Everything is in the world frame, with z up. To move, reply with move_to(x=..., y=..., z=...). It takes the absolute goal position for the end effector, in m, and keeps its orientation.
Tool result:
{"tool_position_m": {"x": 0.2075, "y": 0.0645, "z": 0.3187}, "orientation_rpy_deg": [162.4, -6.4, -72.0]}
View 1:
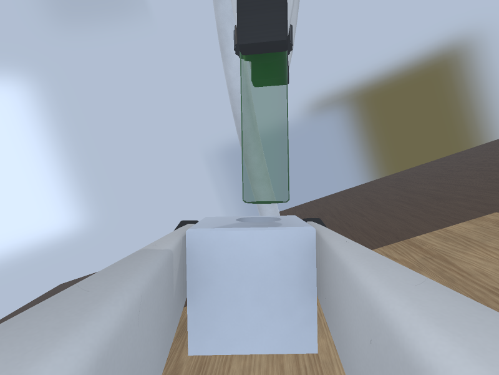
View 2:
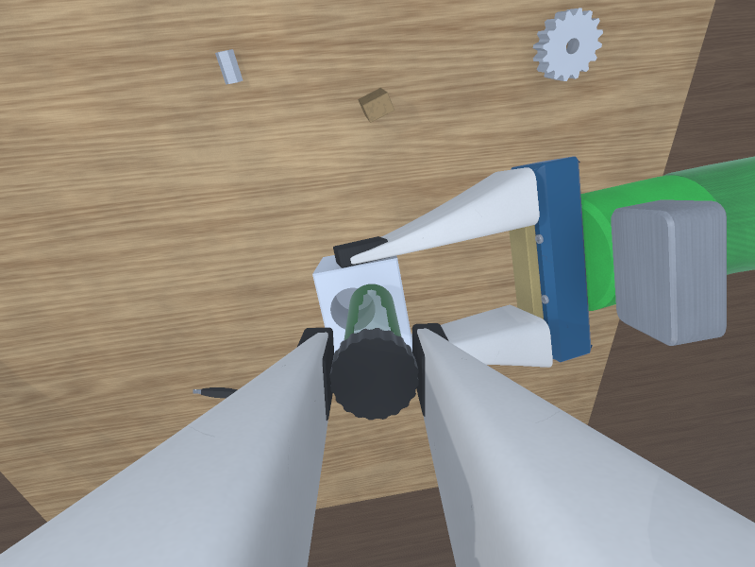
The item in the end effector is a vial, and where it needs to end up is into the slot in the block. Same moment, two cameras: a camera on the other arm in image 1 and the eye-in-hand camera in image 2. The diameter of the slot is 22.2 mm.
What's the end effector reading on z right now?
0.3187
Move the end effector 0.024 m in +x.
move_to(x=0.2315, y=0.0645, z=0.3187)
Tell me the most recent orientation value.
[162.4, -6.4, -72.0]
